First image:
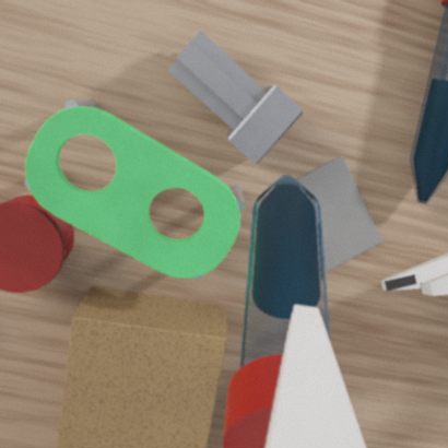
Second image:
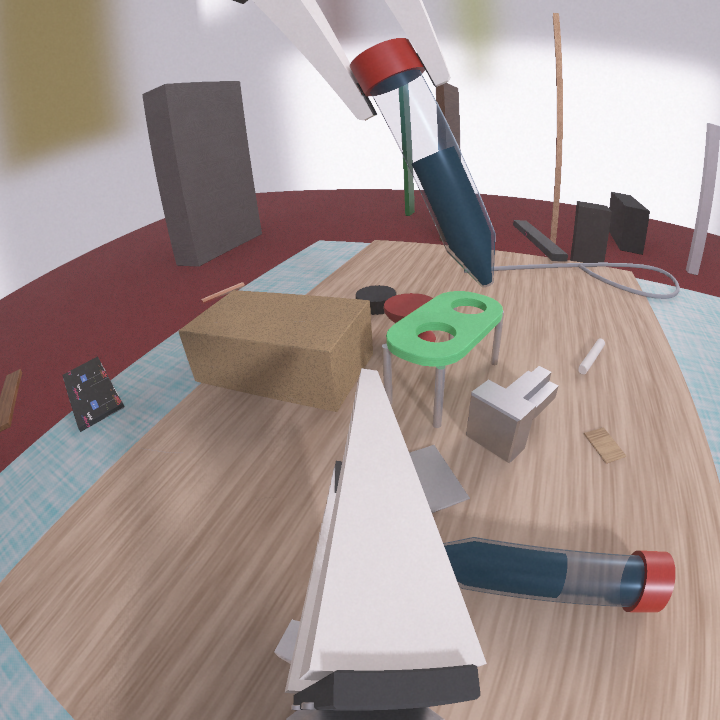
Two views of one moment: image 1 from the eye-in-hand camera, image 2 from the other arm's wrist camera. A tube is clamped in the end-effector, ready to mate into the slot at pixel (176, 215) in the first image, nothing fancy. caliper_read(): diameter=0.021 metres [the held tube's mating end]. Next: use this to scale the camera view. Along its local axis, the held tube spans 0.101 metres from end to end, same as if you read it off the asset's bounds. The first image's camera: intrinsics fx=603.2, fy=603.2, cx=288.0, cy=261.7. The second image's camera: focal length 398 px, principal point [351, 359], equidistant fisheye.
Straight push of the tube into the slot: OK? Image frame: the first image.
No. Tilt the tube's rear end 6 deg right and 23 deg up in the image, pivoting on its leading end. Move the tube 39.7 mm left and 19.7 mm down in the image. Then slide it straight in.
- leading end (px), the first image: [286, 181]
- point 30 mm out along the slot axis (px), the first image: [171, 232]
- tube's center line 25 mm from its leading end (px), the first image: [286, 224]
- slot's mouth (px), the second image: [435, 331]
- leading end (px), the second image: [487, 284]
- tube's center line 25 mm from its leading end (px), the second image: [465, 227]
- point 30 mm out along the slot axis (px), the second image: [436, 280]
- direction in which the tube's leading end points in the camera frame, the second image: [0.44, 0.83, 0.34]
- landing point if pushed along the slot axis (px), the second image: [478, 375]
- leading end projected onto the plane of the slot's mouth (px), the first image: [274, 164]
